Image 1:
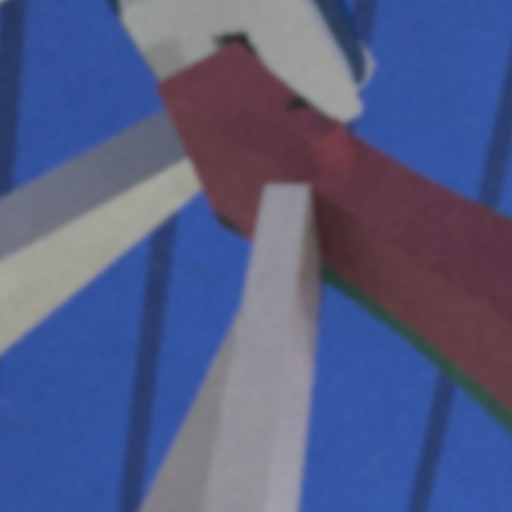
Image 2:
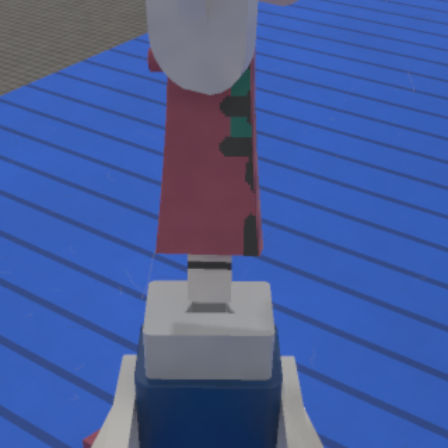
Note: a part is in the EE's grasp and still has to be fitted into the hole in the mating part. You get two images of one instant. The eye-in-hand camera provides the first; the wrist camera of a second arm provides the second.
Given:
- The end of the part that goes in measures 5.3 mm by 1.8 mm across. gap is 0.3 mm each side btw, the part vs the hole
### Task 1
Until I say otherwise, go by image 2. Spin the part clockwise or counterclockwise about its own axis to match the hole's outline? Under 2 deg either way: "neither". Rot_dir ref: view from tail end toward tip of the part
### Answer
Counterclockwise

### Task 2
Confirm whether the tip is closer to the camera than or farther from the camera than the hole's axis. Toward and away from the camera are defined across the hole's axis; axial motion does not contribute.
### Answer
Closer

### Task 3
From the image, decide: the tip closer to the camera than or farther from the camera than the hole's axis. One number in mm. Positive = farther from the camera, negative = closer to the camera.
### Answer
-4

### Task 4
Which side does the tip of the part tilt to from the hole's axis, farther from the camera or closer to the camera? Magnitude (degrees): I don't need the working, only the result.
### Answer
Closer, 21 deg

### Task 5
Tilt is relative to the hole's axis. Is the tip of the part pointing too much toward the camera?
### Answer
Yes

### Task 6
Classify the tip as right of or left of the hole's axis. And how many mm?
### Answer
0 mm
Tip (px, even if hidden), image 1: [197, 114]
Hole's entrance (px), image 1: [244, 63]
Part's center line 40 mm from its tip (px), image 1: [466, 294]
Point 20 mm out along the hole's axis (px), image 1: [270, 190]
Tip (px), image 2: [210, 300]
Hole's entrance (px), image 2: [209, 306]
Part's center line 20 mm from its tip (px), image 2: [211, 126]
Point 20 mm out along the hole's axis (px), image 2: [210, 159]
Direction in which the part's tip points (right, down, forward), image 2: [0.00, 0.95, 0.32]
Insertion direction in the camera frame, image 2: [0.00, 0.77, 0.64]
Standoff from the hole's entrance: 4 mm
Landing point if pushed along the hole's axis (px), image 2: [209, 326]
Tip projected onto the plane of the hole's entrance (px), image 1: [193, 91]

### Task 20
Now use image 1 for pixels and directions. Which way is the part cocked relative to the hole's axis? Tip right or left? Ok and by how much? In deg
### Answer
Left, 20 deg

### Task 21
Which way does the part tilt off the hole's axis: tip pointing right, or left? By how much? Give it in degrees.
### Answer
Left, 20 deg

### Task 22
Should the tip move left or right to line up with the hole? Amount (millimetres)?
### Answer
Right, 4 mm

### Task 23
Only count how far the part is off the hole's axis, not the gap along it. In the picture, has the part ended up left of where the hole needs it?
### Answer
Yes
